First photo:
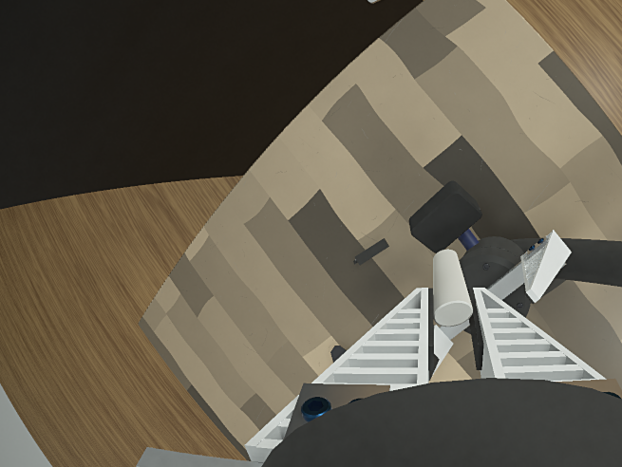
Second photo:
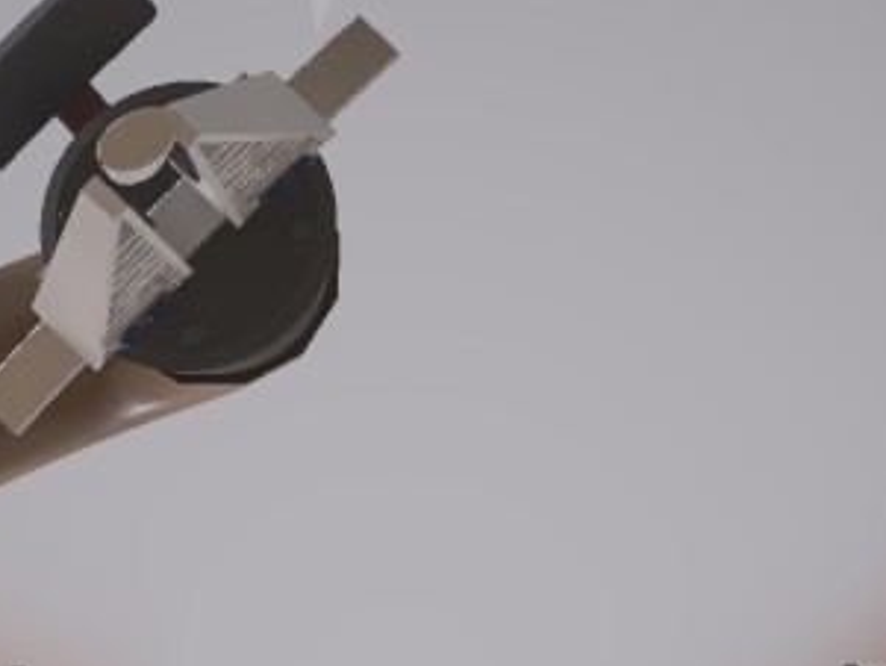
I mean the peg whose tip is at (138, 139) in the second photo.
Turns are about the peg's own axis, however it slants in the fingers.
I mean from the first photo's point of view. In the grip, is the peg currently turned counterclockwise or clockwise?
Counterclockwise
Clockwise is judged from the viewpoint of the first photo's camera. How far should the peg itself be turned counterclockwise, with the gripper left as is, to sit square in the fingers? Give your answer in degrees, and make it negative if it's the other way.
-16
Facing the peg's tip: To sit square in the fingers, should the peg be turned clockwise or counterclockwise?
Counterclockwise
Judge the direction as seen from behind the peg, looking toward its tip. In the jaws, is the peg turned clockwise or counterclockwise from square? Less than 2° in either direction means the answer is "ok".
Counterclockwise
